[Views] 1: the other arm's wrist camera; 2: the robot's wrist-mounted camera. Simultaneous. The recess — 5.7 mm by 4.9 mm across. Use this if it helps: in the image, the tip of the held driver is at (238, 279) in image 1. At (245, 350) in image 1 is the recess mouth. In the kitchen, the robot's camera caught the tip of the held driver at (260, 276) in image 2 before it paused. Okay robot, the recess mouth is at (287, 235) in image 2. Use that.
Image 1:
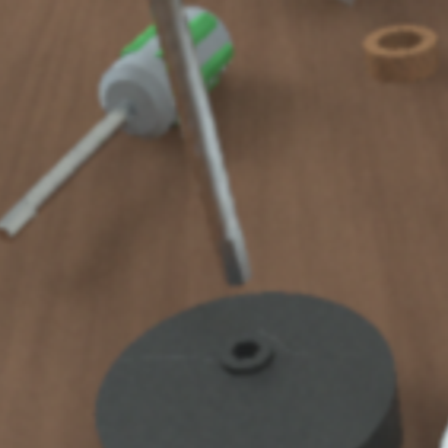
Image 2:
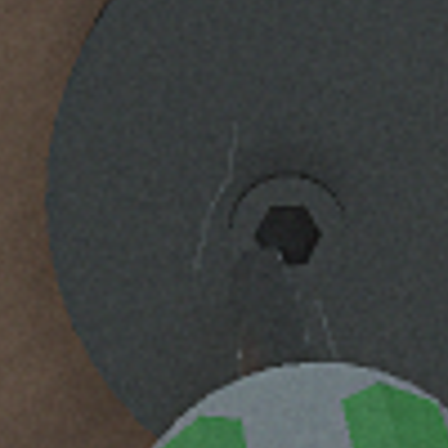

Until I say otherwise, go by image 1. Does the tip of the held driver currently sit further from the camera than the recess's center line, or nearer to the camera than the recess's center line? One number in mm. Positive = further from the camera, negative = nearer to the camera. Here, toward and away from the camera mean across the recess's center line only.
2
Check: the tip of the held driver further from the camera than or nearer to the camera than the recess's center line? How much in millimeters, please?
further, 2 mm
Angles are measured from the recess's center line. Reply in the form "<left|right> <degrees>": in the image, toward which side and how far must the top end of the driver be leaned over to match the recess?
right 3
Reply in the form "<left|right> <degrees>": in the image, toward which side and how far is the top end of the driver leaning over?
left 3
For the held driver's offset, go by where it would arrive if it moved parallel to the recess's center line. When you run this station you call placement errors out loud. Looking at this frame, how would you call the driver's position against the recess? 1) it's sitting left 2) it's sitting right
2
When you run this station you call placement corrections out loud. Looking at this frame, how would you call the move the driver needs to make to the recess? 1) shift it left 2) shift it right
1
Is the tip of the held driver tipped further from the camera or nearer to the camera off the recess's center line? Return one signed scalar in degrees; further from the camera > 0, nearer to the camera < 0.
1
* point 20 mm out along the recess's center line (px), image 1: (225, 256)
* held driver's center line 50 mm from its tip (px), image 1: (167, 10)
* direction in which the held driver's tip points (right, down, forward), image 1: [0.14, 0.78, 0.61]
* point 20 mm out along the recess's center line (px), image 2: (290, 293)
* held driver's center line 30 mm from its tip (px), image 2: (281, 391)
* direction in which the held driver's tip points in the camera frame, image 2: [-0.11, 0.01, 0.99]
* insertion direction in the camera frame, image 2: [-0.06, 0.04, 1.00]
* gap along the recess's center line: 14 mm
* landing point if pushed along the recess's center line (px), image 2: (260, 238)
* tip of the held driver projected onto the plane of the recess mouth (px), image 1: (251, 342)
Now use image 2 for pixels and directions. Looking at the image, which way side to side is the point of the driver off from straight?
Left
